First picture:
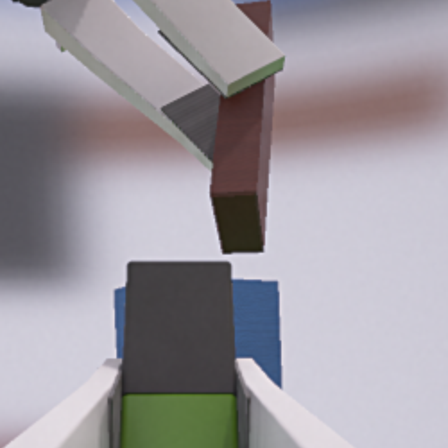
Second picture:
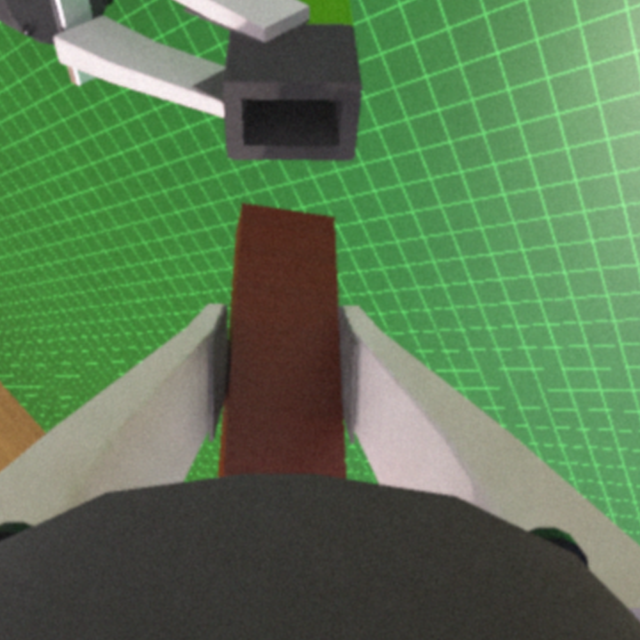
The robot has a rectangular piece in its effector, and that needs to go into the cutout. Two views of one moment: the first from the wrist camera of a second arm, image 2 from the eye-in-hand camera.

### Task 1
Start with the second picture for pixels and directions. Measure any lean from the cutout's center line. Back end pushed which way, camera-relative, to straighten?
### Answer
Toward the camera.

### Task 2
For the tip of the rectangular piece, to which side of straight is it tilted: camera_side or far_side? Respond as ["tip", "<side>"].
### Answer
["tip", "camera_side"]

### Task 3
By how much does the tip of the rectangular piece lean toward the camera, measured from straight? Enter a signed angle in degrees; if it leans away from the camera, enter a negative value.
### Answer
6.1°

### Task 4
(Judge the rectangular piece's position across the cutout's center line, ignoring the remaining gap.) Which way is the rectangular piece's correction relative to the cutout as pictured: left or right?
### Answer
Right

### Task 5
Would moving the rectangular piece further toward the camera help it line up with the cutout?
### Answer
Yes

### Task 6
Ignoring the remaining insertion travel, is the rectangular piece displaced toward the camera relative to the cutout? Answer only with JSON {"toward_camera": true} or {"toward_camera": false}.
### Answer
{"toward_camera": false}

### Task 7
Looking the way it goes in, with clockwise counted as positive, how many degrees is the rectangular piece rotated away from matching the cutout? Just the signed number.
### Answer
+11.0

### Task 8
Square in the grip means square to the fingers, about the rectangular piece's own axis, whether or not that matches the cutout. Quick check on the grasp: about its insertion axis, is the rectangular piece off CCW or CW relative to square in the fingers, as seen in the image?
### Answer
CW
